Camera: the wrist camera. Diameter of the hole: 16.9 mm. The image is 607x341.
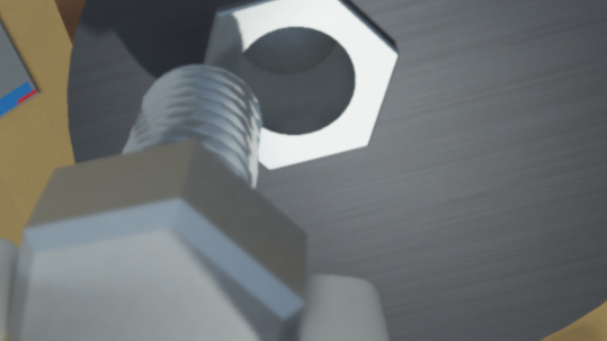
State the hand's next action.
Tilt the held screw's rear end 5 deg to the right, pivoting on its tip. Shift the held screw 12.5 mm to the right. Then push it straight in.
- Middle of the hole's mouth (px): (294, 82)
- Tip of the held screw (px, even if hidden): (202, 116)
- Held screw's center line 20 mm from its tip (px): (179, 205)
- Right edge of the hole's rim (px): (356, 80)
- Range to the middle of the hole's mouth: 12.3 cm
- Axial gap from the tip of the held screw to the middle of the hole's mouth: 9.7 mm
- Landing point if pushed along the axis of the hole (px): (204, 83)
